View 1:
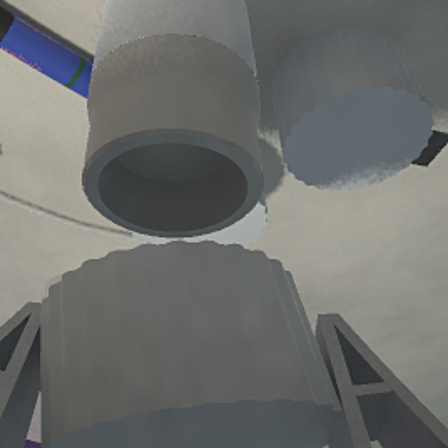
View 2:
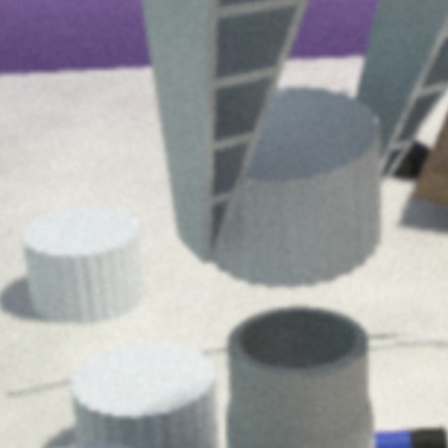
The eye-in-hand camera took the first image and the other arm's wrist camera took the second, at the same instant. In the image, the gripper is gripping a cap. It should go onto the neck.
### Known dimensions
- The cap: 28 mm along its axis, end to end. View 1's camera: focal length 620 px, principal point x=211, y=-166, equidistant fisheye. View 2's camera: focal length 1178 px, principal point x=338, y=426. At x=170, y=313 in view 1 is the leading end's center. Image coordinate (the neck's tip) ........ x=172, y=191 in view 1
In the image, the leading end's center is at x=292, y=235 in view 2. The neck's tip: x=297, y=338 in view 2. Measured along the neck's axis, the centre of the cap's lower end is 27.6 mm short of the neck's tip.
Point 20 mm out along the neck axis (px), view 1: x=172, y=275
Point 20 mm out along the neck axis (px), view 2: x=296, y=266
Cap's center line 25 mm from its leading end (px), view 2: x=284, y=141
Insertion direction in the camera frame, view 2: [0.00, 0.83, 0.55]
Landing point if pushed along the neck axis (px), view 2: x=294, y=336
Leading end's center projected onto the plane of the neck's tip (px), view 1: x=171, y=195
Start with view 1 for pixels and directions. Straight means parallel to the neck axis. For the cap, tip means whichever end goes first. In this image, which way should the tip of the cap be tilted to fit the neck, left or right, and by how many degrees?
Right, 8 degrees
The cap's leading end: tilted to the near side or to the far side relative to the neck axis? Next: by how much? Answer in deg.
Far side, 5°
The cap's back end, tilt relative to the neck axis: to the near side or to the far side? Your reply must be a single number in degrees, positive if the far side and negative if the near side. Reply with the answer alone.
-5
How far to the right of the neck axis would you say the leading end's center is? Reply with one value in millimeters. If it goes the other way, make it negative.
-0.2
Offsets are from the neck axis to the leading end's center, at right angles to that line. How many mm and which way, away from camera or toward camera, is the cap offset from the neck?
1.4 mm away from the camera.
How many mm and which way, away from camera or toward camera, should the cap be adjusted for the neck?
1.4 mm toward the camera.
